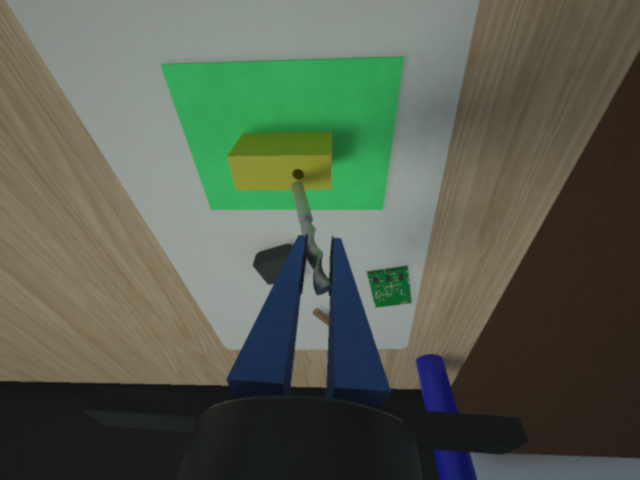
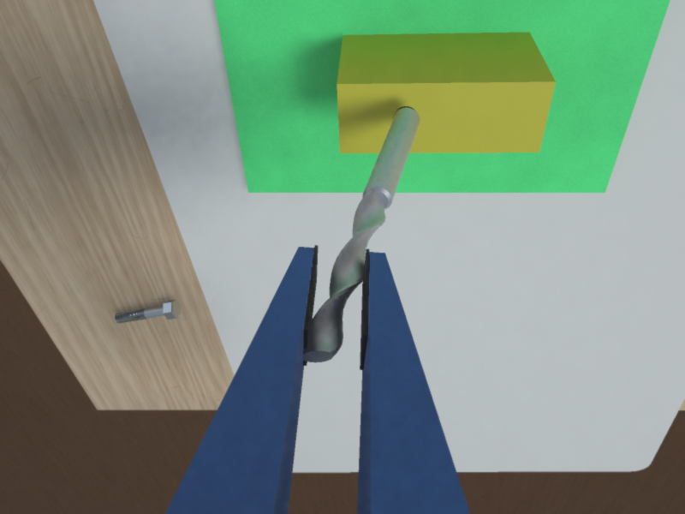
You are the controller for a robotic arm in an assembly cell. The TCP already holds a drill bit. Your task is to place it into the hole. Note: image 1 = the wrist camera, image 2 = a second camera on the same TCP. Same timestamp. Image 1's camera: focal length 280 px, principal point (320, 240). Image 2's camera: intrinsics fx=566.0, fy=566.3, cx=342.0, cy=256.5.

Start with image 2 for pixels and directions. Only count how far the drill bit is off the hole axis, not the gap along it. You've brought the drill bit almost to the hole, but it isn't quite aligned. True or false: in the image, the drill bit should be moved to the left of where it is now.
True

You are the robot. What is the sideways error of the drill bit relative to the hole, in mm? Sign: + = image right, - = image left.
+0.8 mm

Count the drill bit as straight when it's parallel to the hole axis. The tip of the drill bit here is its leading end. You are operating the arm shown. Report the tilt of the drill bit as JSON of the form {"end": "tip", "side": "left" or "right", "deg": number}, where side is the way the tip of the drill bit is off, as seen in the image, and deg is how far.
{"end": "tip", "side": "right", "deg": 14}

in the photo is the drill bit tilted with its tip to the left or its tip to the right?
right

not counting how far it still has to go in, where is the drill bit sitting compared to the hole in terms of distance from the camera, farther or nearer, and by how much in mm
nearer, 4.1 mm

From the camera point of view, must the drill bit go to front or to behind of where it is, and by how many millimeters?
To behind, 4.1 mm
